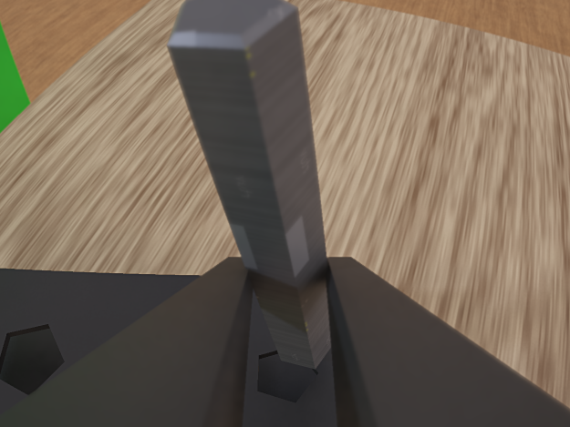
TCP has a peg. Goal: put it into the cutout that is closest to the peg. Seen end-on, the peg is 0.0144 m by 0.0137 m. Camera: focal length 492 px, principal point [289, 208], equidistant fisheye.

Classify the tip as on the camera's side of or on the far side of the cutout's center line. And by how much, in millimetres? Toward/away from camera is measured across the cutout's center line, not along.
Far side, 4 mm
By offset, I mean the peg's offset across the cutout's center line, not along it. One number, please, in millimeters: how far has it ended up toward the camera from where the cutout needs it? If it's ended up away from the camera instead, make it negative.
-4 mm
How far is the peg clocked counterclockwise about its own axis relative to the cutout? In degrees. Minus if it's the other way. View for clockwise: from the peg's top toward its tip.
0.0
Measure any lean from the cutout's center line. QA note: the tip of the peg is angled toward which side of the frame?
Right
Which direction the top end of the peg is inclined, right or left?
It is inclined to the left.
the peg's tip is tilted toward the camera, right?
no
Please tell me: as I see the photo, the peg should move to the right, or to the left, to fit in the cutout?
To the left
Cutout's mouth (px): [285, 373]
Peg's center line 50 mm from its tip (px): [278, 233]
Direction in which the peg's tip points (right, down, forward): [0.12, 0.61, 0.78]
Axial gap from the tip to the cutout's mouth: 9 mm
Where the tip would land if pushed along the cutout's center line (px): [304, 358]
